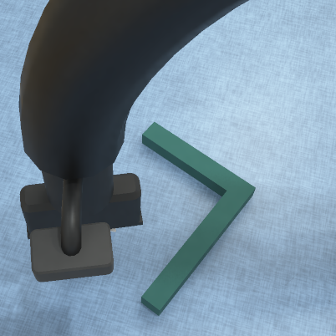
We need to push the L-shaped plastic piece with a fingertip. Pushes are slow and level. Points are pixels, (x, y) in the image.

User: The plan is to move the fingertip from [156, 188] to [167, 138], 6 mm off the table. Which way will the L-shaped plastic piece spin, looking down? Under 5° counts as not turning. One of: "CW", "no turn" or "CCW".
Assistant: CW
